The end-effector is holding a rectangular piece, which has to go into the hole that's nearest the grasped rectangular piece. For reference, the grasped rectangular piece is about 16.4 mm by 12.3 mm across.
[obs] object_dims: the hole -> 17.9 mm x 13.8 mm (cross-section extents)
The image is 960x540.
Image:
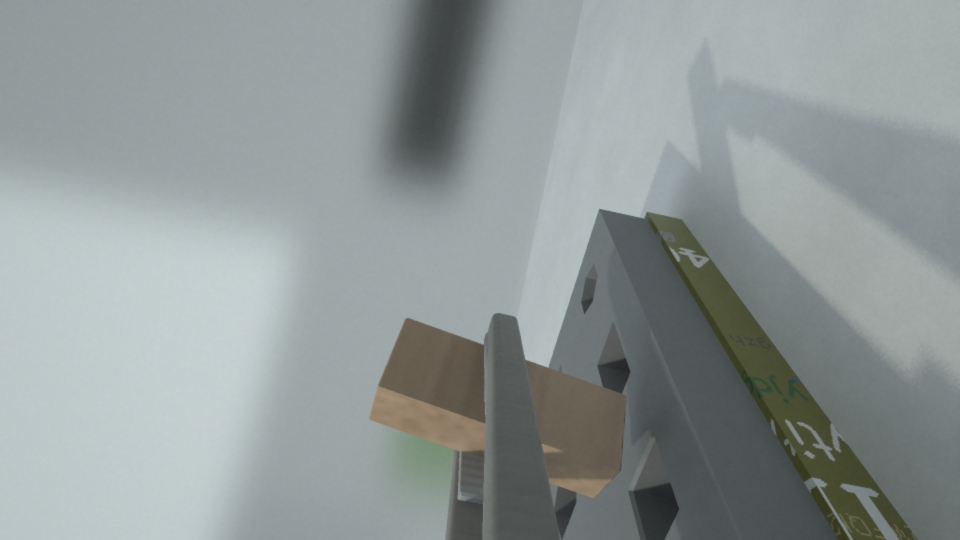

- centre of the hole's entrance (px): [650, 498]
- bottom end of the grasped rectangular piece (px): [611, 446]
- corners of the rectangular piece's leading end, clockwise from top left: [627, 395], [621, 471], [594, 498], [602, 425]
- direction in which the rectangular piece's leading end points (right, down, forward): [0.94, 0.34, 0.03]
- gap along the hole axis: 6.5 mm
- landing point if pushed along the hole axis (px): [643, 452]
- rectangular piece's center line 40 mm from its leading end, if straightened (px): [407, 407]
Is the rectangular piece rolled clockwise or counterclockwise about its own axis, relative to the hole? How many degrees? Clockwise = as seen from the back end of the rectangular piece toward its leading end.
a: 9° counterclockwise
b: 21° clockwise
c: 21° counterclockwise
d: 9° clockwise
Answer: b
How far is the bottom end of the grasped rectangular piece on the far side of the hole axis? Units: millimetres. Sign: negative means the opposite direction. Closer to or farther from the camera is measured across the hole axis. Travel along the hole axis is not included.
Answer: 6.0
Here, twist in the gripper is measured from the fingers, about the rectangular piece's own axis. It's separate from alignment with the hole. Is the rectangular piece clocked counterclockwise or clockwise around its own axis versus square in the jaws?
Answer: clockwise
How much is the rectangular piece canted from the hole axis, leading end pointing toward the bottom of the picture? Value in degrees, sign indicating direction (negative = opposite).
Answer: 8
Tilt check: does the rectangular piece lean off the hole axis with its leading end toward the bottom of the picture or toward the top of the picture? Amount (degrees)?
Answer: down, 8°
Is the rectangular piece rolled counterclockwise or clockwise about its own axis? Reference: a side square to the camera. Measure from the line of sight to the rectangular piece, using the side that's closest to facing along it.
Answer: counterclockwise
